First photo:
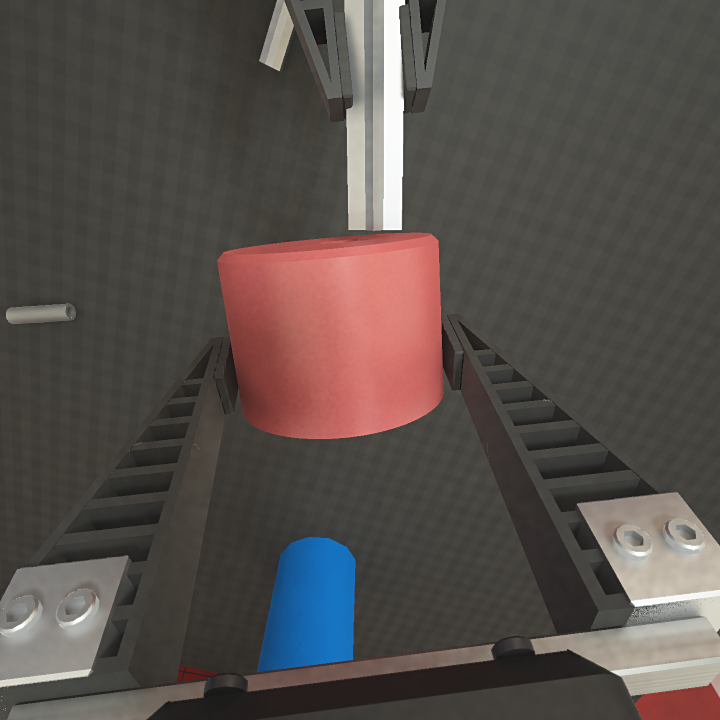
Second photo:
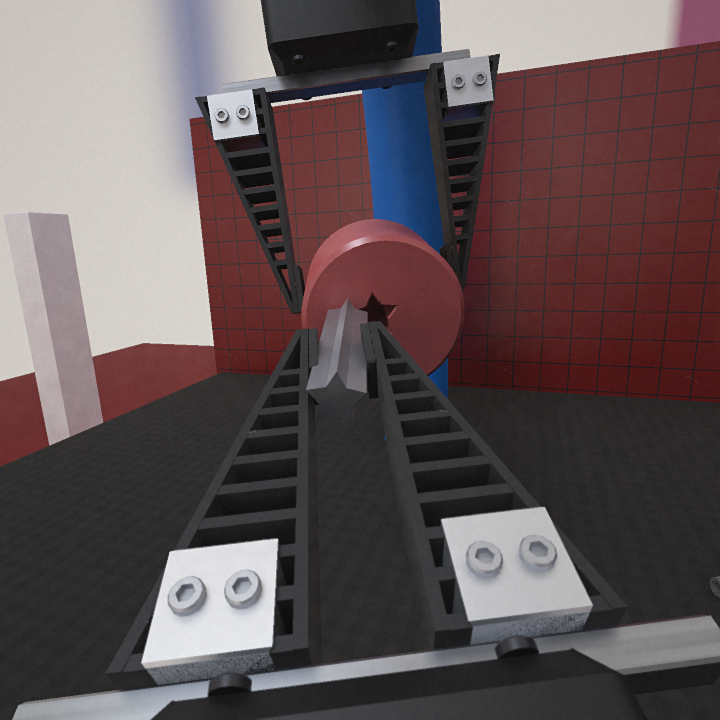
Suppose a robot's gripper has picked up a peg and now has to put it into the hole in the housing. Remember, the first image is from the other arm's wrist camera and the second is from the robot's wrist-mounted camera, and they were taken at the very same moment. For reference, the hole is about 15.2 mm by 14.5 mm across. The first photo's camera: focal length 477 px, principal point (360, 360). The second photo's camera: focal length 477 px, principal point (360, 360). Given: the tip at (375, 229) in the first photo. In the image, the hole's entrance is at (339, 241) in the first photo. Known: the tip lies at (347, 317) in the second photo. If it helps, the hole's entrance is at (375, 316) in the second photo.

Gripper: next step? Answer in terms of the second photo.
Swing the peg's rear end 4.1° to the right, pivoting on its tip. Twist it 10.1° anticlockwise, as seen from its rear end. Move the peg 9 mm to the right and 2 mm further from the camera. Then slide it straight in.
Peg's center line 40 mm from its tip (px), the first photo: (375, 51)
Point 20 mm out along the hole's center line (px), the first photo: (331, 159)
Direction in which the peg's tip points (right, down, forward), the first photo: [0.01, 0.95, 0.30]
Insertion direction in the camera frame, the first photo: [0.08, 0.95, 0.29]
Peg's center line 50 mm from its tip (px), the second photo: (338, 379)
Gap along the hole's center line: 2 mm
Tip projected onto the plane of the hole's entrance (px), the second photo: (347, 315)
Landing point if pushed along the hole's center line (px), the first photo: (376, 238)
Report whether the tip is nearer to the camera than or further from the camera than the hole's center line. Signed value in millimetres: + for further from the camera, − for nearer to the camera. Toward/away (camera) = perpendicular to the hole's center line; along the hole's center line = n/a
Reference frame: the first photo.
-1
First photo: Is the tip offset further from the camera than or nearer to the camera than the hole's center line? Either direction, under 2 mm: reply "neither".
neither
